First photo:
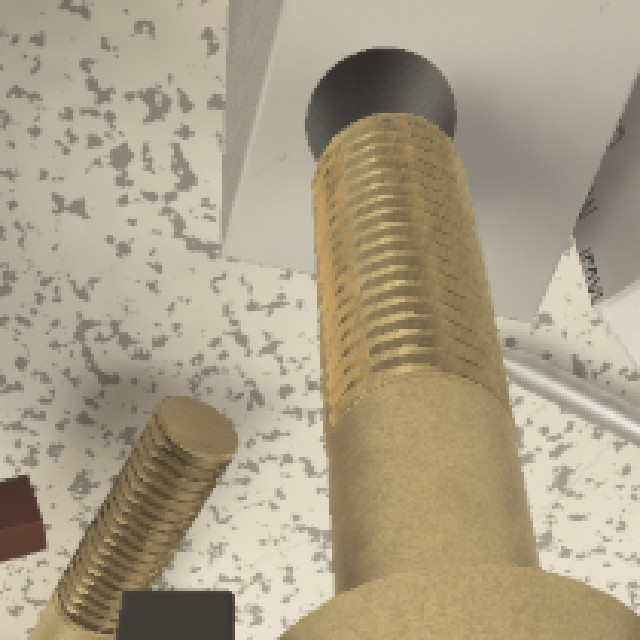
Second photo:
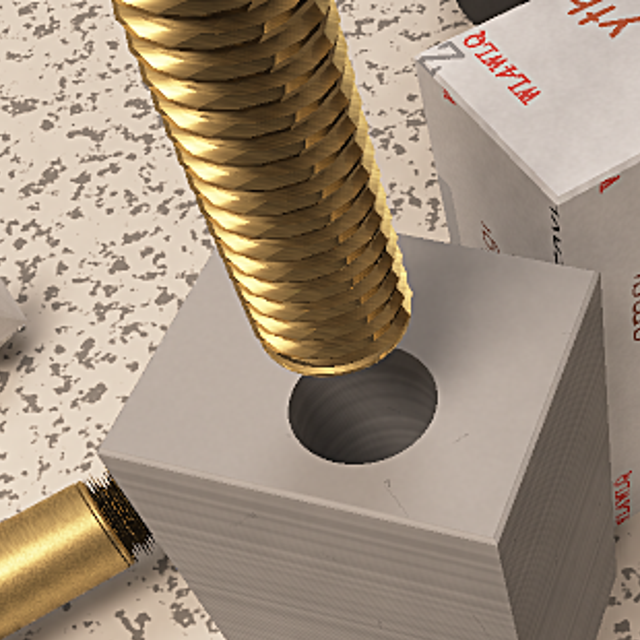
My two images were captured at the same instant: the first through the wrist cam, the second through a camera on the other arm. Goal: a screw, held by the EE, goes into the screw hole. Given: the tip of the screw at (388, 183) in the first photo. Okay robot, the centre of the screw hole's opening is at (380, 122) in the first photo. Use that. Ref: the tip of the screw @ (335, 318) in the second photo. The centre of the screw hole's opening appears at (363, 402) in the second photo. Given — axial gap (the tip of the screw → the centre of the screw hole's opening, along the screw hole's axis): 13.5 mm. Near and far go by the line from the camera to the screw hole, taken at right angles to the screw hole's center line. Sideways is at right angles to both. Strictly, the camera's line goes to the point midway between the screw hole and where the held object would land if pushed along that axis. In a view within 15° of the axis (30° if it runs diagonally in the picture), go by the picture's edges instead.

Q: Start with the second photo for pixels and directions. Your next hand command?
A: It's lined up and straight, so slide it straight in.
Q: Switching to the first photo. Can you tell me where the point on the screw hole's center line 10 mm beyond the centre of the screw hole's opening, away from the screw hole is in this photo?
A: (386, 166)
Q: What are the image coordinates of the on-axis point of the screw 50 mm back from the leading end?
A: (424, 480)
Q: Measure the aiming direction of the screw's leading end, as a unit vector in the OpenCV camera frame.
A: [0.00, -0.72, 0.69]
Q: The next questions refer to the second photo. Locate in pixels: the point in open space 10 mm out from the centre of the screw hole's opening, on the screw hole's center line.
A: (342, 342)
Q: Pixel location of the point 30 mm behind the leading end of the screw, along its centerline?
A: (244, 55)
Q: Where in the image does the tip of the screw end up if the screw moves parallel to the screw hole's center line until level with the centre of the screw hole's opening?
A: (363, 402)
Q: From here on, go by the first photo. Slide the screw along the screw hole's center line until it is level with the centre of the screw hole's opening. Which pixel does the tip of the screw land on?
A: (380, 123)
